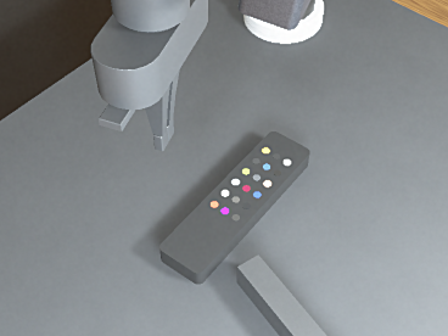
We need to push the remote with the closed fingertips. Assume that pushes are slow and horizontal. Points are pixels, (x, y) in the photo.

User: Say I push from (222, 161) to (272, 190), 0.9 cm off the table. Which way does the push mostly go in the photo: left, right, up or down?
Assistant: right

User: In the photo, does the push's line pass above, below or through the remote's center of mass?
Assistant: Above it

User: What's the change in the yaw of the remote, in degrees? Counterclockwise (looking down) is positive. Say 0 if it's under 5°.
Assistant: -26
